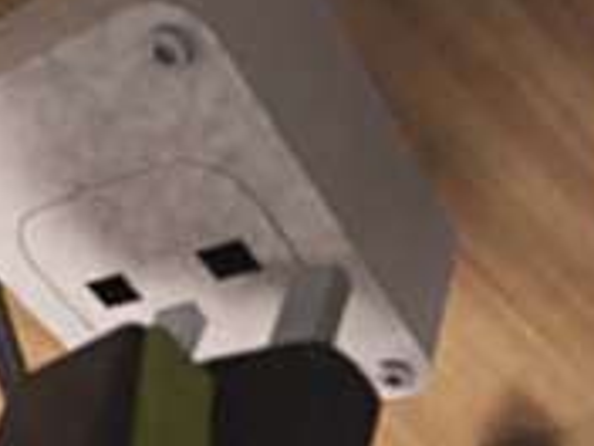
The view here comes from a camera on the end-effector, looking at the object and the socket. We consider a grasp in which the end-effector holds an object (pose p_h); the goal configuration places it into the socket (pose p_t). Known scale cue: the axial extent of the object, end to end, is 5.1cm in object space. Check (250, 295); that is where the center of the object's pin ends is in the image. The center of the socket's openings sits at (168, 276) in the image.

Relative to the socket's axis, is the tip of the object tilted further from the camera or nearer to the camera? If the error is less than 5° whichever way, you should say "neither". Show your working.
If it were straight, the object would be seen about 50° from end-on
It's seen about 49° from end-on
Its tail end leans 50 - 49 = 1° nearer to the camera, so its tip points further from the camera
Final answer: neither
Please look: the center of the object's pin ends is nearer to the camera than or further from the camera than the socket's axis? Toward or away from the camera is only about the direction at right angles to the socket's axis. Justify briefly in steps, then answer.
Tip at (250, 295), socket at (168, 276)
Gap along the axis ≈ 7.3 mm
Pushed straight in, it lands at (266, 255)
Its miss has a component of 61.1 px nearer to the camera
Scale that way ≈ 4.76 px/mm
Offset = 61.1 / 4.76 = 12.8 mm
Final answer: Nearer
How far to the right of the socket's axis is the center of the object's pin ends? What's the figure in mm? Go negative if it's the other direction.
11.0
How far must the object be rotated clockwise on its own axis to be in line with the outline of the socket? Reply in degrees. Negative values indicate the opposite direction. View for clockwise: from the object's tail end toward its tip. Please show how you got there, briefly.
Across its tip, its midline runs from (241, 284) to (258, 305)
Matched to the socket, that would run from (241, 284) to (258, 305)
So it's rolled about 0°
Final answer: 0
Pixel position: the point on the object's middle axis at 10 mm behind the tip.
(226, 353)
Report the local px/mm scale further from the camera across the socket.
4.4
